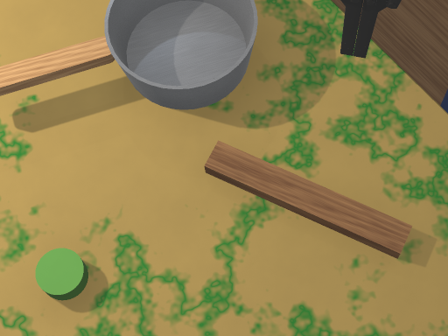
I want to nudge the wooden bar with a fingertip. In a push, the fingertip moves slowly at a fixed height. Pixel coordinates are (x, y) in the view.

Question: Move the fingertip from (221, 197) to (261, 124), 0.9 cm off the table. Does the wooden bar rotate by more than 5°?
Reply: Yes.
